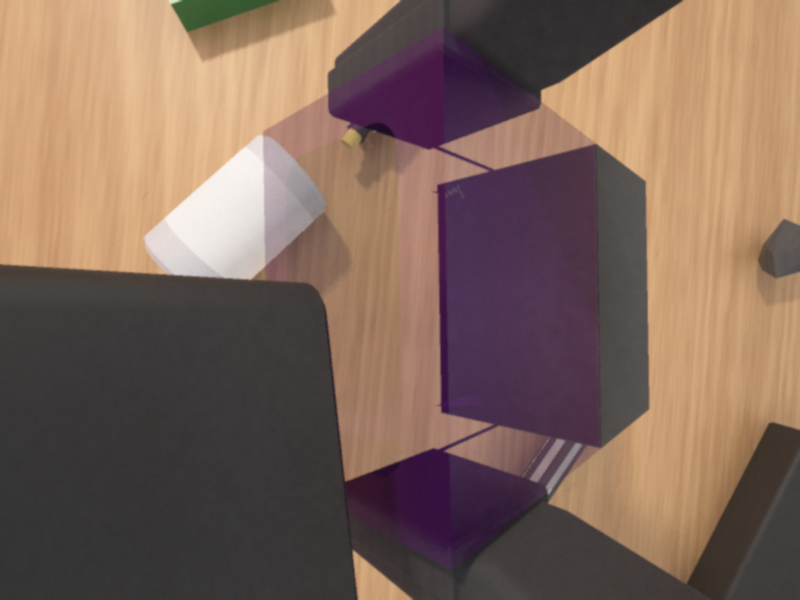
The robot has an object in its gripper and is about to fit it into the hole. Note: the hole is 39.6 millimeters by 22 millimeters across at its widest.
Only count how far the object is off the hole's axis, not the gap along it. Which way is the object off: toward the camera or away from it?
Toward the camera, 1.7 mm.
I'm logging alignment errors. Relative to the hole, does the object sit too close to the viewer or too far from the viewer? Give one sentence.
It sits too close to the viewer.
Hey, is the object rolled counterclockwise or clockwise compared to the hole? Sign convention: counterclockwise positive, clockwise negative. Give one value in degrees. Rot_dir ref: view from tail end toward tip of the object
11
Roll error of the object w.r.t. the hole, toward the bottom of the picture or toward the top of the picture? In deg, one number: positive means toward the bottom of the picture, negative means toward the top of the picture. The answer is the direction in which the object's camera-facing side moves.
-11
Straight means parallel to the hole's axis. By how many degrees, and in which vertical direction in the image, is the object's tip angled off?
2° down
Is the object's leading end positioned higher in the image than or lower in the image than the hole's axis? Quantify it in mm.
19.1 mm lower
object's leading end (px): [288, 491]
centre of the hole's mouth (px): [335, 300]
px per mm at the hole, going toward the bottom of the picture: 7.9
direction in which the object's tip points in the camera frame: [0.69, 0.02, 0.72]
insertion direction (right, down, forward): [0.69, -0.01, 0.73]
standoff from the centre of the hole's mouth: 10.6 mm
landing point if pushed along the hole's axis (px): [371, 459]
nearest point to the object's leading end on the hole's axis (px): [254, 301]
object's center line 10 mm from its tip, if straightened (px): [175, 536]
